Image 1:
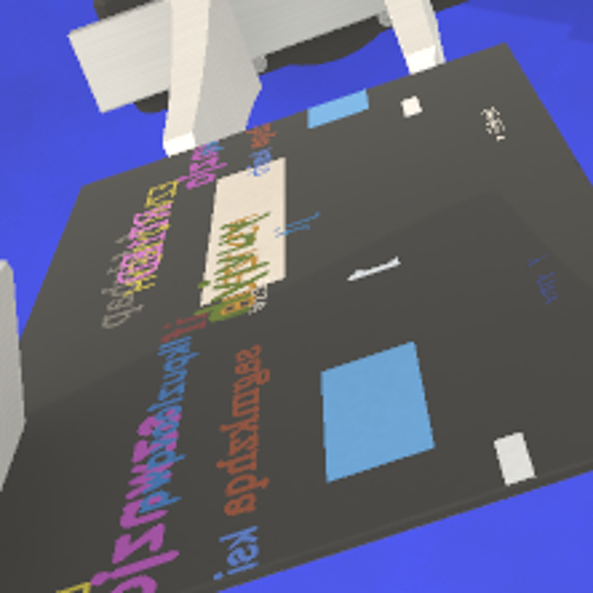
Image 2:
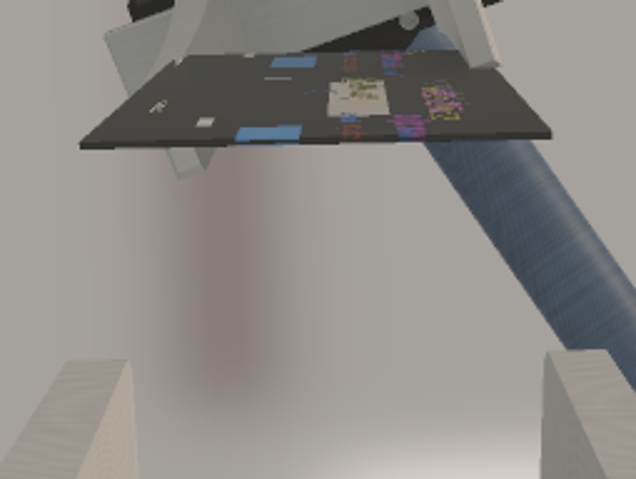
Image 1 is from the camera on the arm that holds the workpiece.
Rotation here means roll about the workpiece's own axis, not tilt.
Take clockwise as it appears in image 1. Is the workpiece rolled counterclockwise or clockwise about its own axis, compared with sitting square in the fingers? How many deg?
Counterclockwise, 19°
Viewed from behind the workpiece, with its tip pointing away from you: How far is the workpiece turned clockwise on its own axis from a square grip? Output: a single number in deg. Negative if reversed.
-19
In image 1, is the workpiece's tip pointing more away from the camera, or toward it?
Away
